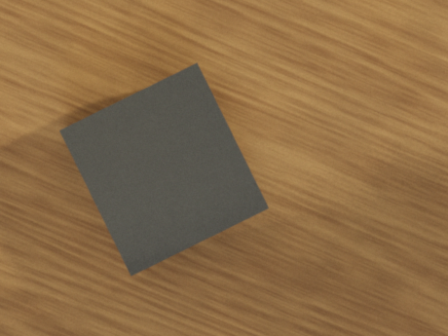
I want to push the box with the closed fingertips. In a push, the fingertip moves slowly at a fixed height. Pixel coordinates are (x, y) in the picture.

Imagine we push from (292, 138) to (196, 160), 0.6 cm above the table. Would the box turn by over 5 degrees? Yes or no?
No
